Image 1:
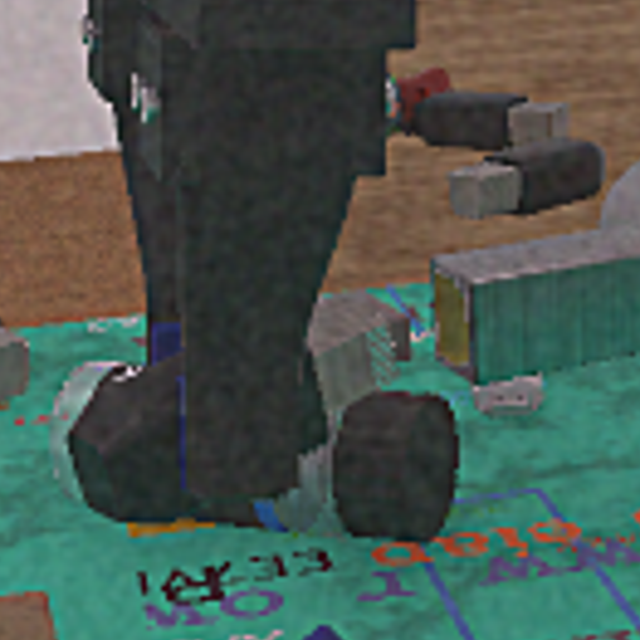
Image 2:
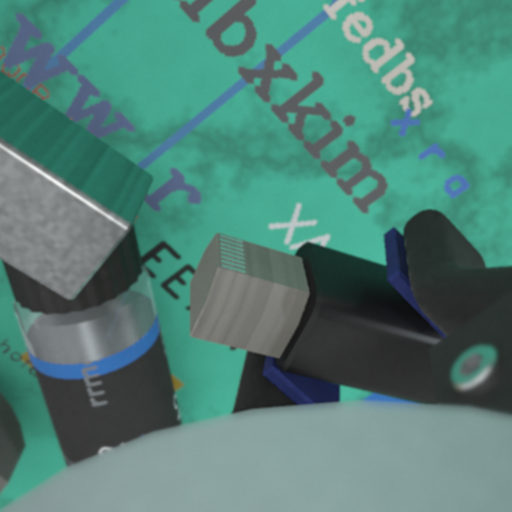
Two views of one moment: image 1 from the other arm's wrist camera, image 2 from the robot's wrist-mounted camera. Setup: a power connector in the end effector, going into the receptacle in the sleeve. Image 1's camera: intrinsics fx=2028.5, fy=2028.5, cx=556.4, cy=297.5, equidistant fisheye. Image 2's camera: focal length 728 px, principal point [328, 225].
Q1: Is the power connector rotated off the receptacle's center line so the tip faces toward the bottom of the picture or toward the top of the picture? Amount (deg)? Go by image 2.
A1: 17.5° down

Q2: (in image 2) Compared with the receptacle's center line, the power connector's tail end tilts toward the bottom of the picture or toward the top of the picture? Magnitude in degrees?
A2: 17.5° up

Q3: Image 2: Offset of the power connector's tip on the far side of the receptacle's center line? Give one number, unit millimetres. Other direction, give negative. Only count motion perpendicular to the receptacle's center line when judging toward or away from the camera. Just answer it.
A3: -1

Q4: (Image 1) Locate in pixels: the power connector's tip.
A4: [370, 341]

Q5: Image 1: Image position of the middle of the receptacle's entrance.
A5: [451, 321]

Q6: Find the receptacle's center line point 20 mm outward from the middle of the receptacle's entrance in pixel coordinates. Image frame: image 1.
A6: [321, 345]

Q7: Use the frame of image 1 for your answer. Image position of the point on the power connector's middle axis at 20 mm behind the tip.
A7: [255, 398]

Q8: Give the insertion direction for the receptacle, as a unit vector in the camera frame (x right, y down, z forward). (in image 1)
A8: [0.89, -0.16, 0.42]

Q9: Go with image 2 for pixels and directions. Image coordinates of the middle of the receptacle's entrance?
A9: [114, 236]

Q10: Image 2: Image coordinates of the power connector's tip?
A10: [202, 279]

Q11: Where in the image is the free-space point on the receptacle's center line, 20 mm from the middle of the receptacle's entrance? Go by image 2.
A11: [232, 313]

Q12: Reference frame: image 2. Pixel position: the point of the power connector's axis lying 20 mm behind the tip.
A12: [328, 313]

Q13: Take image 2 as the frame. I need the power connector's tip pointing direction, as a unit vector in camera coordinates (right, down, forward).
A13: [-0.89, -0.29, -0.36]

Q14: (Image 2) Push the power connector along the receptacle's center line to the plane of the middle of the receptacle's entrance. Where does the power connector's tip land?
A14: [122, 226]

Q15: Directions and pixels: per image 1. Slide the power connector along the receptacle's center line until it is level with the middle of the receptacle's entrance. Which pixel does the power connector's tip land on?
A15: [457, 325]
